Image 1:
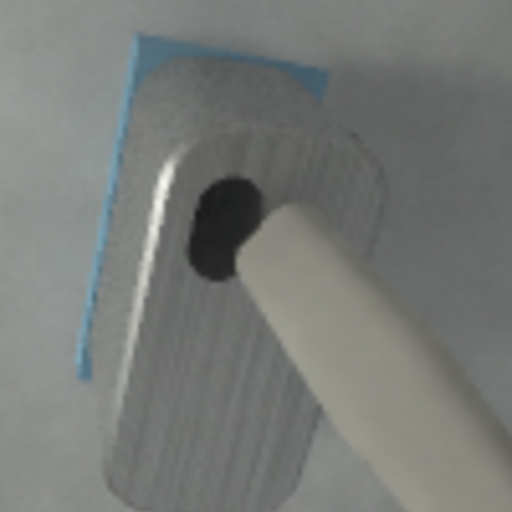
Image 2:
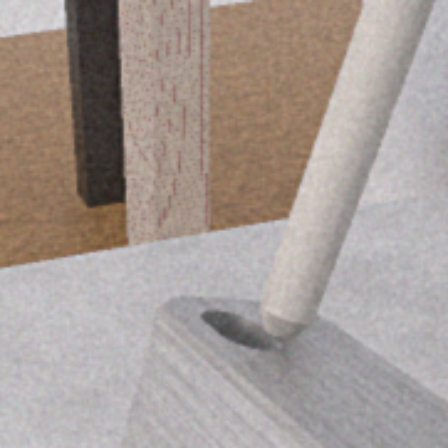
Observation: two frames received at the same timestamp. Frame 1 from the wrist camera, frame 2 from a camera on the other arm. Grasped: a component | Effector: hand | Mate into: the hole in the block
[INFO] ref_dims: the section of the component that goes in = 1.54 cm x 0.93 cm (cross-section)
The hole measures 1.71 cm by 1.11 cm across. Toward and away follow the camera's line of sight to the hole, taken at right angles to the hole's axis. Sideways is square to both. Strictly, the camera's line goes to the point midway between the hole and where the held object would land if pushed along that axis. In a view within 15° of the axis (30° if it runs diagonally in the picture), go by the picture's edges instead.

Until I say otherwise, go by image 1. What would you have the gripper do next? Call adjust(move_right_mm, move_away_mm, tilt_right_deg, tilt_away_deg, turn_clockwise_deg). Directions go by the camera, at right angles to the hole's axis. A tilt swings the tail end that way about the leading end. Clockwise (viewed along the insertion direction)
adjust(-5.9, -5.2, -3, -1, -33)
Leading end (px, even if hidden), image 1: [272, 238]
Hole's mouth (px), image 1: [225, 230]
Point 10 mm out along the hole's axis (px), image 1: [234, 249]
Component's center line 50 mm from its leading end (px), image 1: [366, 357]
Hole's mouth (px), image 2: [240, 329]
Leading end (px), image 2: [279, 330]
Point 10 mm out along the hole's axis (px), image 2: [257, 274]
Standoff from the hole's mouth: 0.0004 m
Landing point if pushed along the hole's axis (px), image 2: [278, 332]
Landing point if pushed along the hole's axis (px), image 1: [272, 238]
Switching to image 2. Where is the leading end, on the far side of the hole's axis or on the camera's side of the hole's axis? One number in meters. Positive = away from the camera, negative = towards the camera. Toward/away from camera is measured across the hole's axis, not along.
0.0046
